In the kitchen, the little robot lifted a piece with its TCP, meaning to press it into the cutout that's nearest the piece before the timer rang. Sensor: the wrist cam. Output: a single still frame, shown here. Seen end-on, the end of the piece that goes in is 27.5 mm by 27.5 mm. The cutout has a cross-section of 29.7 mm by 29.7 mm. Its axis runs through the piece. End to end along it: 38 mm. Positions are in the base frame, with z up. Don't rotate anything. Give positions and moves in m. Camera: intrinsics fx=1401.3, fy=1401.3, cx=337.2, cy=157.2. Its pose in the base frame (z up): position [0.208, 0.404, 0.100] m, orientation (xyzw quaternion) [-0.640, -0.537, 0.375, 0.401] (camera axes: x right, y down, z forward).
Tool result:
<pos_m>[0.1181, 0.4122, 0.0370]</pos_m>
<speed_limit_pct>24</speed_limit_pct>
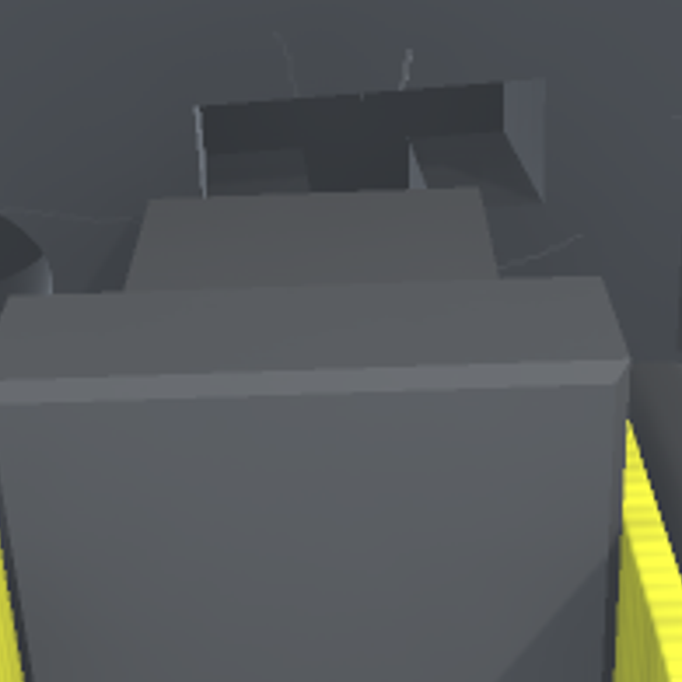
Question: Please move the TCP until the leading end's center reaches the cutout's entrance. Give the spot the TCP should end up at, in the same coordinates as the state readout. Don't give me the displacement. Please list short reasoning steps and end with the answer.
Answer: Now at [0.1181, 0.4122, 0.0370]
Move by [-0.0021, 0.0056, 0.0061]
x: 0.1181 - 0.0021 = 0.1160
y: 0.4122 + 0.0056 = 0.4178
z: 0.0370 + 0.0061 = 0.0431
Answer: [0.1160, 0.4178, 0.0431]
